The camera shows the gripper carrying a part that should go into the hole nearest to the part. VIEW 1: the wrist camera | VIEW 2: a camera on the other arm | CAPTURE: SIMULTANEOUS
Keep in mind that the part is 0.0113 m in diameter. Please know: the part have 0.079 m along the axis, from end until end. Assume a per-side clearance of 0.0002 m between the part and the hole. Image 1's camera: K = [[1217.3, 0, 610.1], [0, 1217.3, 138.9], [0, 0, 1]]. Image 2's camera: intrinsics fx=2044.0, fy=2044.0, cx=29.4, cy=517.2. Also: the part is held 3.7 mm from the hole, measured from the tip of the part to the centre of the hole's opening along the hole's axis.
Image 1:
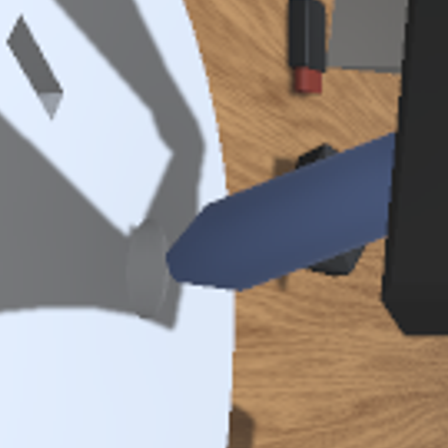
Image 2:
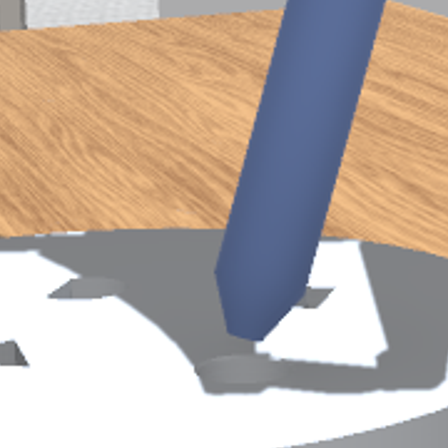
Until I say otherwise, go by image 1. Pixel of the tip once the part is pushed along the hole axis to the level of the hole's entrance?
(146, 266)
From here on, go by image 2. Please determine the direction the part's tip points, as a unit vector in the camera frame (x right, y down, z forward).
[-0.25, 0.95, 0.17]
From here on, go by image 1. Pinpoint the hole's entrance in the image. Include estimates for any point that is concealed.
(148, 269)
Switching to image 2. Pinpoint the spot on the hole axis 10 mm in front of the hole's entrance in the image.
(243, 288)
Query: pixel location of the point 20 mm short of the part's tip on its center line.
(288, 176)
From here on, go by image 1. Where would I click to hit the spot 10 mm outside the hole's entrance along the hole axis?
(230, 268)
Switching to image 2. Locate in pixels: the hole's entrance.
(244, 368)
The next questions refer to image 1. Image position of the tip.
(176, 266)
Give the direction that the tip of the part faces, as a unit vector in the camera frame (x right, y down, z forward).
[-0.93, 0.35, 0.10]
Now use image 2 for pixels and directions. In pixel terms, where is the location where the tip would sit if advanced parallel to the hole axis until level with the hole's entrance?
(245, 366)
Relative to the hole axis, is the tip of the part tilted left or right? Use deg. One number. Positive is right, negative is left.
-16
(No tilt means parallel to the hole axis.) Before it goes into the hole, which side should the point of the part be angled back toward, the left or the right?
It should be angled back toward the right.
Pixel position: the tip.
(244, 337)
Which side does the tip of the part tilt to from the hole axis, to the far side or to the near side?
Near side
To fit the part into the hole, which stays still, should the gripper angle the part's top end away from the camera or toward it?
Angle the top end 12 degrees toward the camera.
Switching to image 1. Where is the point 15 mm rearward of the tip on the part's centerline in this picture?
(288, 223)
